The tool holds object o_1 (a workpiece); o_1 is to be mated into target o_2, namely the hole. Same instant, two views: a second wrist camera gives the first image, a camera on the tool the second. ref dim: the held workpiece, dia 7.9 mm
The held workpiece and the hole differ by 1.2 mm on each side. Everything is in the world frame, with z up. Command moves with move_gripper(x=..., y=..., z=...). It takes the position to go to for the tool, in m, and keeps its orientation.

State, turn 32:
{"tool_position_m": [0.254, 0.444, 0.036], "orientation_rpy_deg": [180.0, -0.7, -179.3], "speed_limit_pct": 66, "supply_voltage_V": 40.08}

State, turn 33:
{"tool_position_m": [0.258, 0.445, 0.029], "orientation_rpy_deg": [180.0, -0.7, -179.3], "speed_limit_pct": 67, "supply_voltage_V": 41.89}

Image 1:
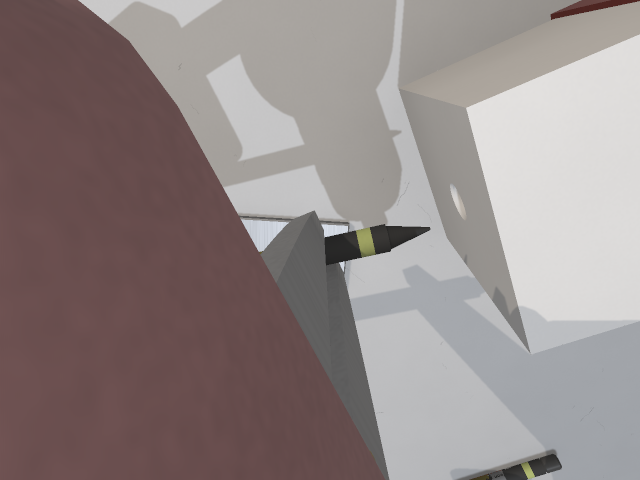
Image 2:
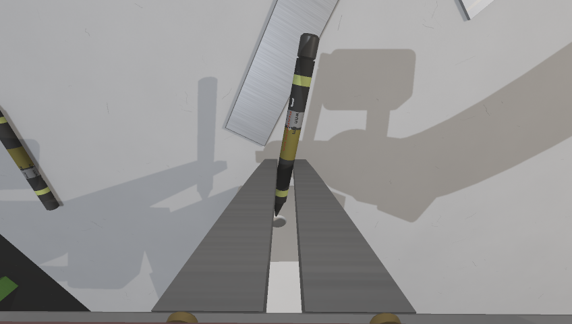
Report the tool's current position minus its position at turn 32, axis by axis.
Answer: [0.004, 0.001, -0.007]
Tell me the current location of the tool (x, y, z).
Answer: [0.258, 0.445, 0.029]
